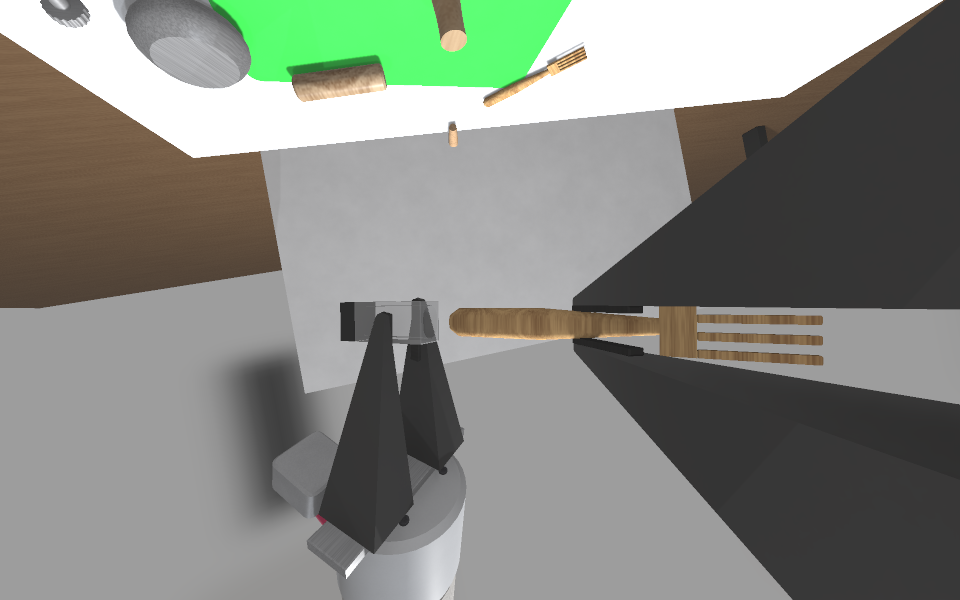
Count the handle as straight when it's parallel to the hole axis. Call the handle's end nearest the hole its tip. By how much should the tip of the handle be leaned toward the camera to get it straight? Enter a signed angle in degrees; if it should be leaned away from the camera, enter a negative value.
2.9°
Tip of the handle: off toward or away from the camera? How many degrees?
Away, 2.9°
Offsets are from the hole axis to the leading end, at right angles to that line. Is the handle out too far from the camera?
Yes
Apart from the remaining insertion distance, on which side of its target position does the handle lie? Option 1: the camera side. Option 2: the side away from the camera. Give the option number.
2
